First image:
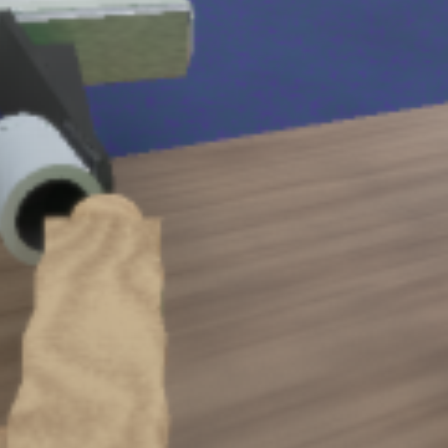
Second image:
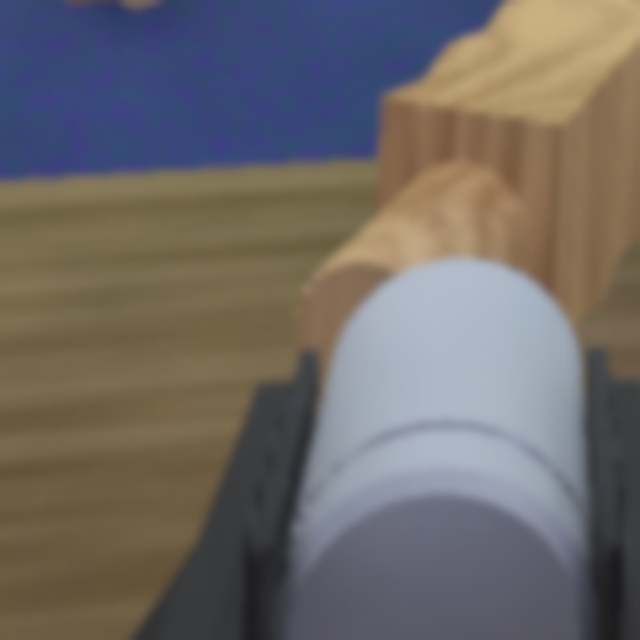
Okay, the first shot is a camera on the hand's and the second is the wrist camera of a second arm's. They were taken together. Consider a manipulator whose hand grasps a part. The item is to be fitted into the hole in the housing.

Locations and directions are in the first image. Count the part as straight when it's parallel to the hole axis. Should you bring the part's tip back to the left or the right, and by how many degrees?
The left, 19.9°

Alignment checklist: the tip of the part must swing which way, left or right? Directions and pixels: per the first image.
left

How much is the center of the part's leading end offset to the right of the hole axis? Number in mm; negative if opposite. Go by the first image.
7.4

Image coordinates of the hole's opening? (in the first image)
(53, 215)

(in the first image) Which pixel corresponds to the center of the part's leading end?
(106, 227)

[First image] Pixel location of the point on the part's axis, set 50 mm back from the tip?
(94, 403)

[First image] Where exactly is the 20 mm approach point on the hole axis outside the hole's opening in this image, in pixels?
(87, 266)

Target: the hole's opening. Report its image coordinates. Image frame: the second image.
(456, 387)

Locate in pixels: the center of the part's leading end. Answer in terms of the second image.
(366, 343)

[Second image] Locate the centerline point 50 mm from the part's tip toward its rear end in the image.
(567, 123)

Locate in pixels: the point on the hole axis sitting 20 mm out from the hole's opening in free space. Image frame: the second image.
(466, 261)

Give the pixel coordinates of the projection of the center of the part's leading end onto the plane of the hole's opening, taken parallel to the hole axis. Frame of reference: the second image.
(356, 392)

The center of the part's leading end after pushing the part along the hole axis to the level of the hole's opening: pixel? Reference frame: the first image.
(93, 211)

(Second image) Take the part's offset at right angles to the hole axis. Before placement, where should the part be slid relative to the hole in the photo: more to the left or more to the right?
It should be slid more to the right.

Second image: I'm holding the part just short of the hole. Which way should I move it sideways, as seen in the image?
Right.
